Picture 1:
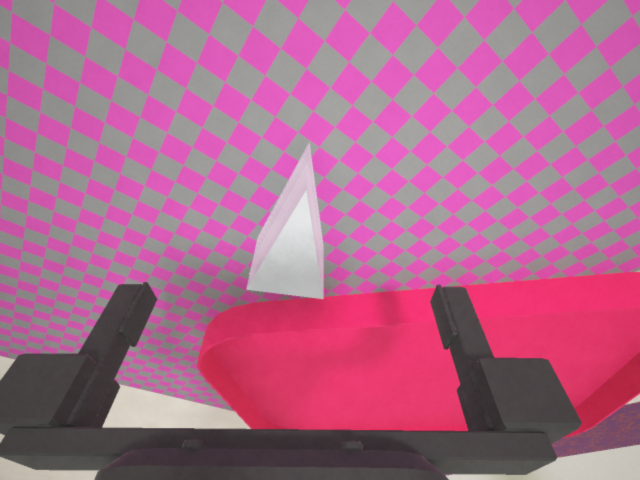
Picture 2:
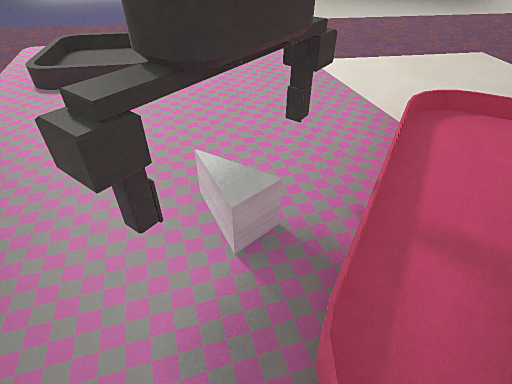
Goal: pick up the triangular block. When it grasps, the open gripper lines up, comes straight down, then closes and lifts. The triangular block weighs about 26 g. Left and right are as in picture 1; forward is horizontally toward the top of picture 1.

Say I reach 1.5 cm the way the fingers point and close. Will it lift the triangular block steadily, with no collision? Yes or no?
Yes
